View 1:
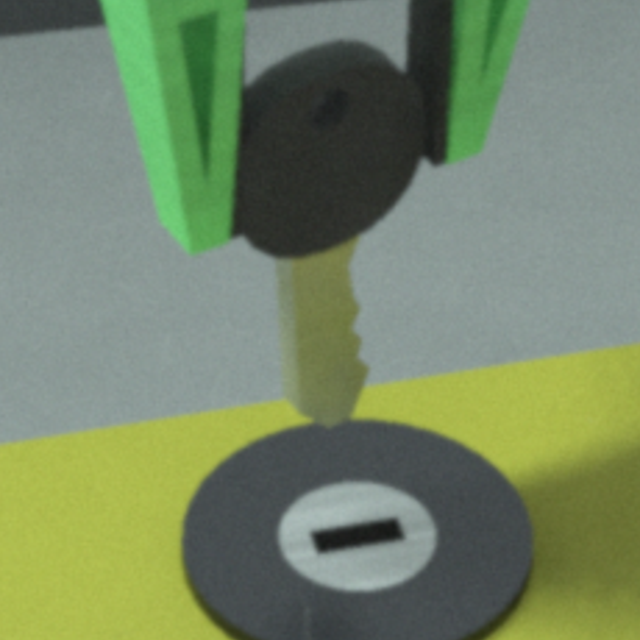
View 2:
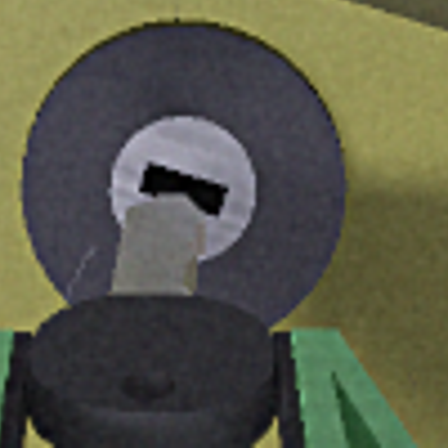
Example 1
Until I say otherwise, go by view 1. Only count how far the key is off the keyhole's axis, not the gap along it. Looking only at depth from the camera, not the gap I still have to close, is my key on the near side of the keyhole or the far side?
It's on the far side.

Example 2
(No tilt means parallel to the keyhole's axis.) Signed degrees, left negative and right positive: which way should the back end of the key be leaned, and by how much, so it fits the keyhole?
+3°

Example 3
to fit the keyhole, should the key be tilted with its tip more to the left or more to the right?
left

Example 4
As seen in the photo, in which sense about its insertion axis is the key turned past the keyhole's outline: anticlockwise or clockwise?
anticlockwise

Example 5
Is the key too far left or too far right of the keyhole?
left

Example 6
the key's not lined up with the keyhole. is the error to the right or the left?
to the left

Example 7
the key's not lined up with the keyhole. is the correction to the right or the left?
to the right
